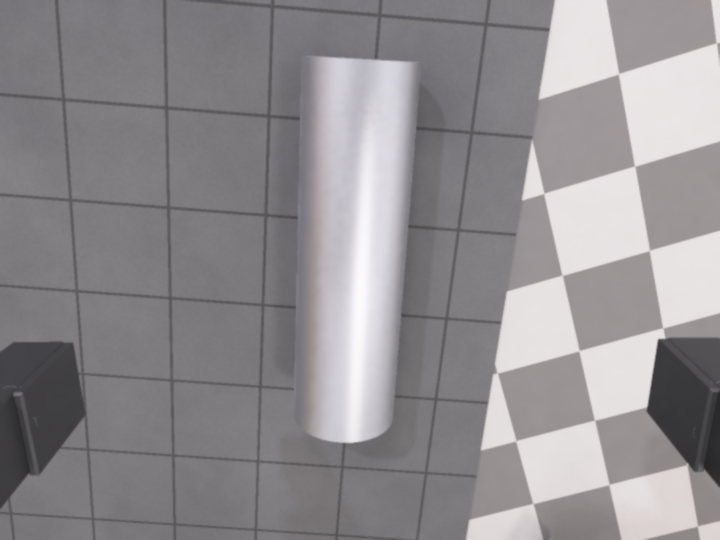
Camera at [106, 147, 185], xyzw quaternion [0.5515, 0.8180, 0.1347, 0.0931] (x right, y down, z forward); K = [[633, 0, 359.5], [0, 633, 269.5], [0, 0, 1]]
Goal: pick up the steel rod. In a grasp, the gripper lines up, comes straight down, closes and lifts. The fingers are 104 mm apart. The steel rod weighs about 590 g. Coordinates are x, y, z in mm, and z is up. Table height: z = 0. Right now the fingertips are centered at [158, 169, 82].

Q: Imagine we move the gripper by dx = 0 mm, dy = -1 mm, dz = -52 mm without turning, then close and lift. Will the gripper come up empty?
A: Yes

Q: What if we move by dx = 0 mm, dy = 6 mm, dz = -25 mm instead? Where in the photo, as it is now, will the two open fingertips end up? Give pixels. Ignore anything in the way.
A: [155, 334] and [627, 331]

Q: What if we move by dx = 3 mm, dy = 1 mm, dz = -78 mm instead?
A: [190, 261] and [537, 258]
